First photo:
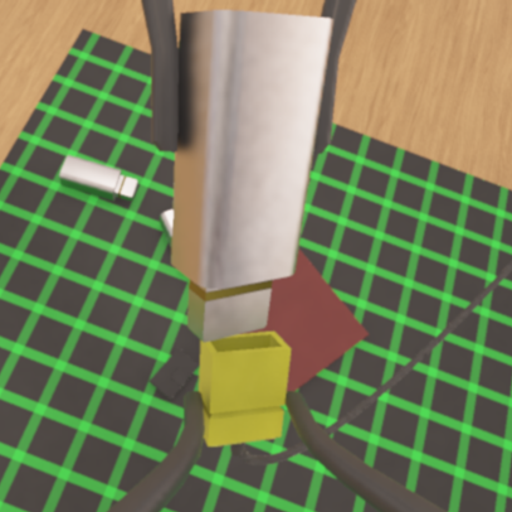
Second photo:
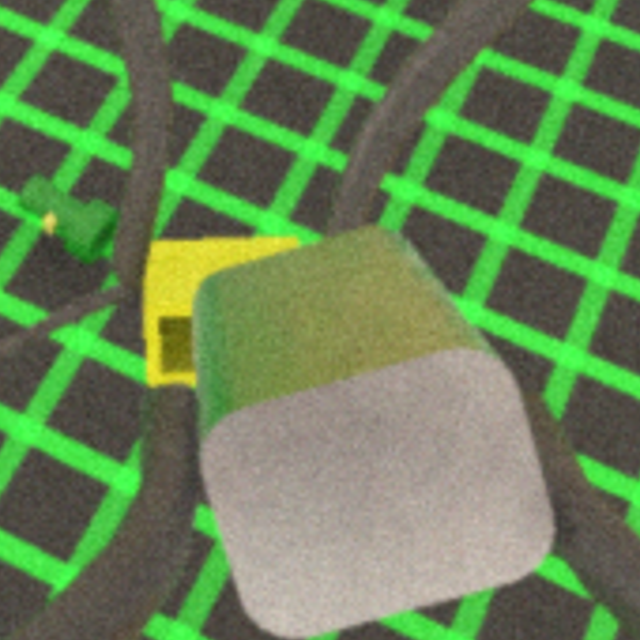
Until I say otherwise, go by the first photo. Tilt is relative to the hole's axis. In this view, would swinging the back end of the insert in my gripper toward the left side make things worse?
No

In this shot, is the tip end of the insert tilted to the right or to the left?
It's tilted to the left.

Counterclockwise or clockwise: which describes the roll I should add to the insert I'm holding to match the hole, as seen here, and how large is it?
Clockwise, 15°.

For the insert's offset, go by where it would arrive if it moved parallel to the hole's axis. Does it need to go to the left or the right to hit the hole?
right

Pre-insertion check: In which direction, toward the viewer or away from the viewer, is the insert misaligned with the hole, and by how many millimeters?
Toward the viewer, 11.5 mm

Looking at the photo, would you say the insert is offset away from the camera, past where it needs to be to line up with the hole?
No

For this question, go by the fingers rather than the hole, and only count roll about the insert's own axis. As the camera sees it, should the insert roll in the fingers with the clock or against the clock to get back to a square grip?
with the clock

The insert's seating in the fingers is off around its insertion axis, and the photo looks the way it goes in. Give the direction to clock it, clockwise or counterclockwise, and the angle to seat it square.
clockwise, 18°

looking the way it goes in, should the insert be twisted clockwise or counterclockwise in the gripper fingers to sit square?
clockwise

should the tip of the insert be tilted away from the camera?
no

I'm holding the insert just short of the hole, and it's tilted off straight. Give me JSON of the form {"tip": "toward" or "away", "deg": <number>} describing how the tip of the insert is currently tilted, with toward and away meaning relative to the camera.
{"tip": "away", "deg": 5}

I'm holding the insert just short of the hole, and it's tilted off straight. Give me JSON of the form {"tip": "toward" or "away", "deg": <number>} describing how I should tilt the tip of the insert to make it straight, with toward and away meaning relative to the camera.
{"tip": "toward", "deg": 5}
